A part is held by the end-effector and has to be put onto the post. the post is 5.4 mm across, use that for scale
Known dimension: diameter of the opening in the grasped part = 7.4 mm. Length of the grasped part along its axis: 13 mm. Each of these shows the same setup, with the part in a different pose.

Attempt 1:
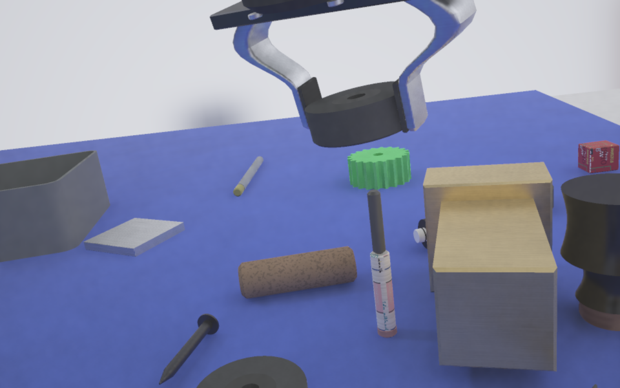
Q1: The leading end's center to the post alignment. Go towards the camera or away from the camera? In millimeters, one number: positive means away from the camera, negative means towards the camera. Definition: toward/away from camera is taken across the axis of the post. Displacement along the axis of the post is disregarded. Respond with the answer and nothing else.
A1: -0.9
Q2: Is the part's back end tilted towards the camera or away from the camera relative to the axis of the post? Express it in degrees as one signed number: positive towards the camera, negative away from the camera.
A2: +3.2
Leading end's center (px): (363, 129)
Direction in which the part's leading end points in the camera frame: [0.25, 0.91, 0.33]

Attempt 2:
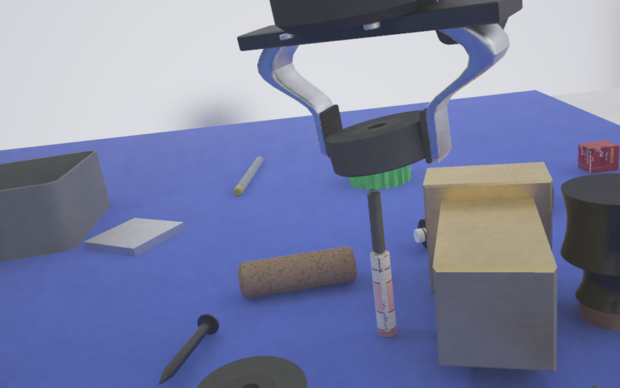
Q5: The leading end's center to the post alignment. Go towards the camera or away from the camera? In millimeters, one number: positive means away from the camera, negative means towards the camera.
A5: +4.0
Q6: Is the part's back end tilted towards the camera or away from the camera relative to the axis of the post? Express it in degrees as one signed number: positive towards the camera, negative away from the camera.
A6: -1.5
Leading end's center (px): (385, 159)
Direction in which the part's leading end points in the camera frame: [0.27, 0.93, 0.24]

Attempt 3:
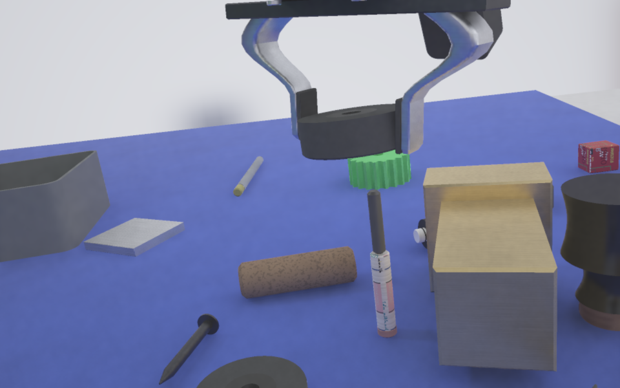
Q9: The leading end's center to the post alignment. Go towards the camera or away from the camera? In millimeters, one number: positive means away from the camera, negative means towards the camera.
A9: +7.7
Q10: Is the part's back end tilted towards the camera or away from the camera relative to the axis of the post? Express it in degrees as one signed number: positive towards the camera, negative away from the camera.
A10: -3.1
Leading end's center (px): (355, 148)
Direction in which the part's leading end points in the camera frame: [0.15, 0.96, 0.24]
